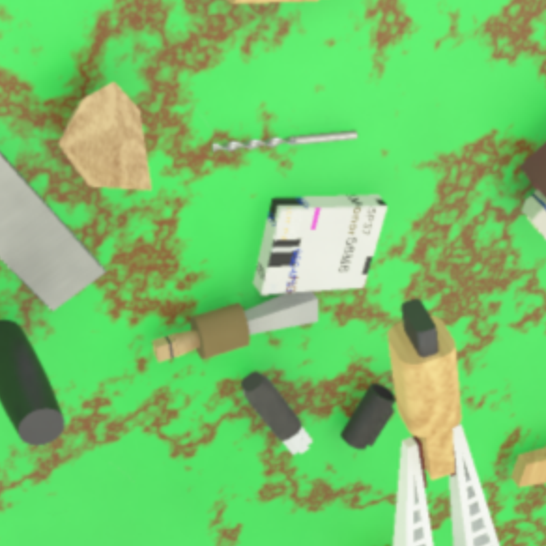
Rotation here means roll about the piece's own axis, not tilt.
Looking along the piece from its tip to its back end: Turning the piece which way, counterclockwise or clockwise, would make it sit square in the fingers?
counterclockwise

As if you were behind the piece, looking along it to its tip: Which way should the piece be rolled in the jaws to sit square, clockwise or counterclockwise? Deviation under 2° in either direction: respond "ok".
clockwise

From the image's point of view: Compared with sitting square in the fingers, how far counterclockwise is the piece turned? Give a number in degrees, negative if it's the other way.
-8
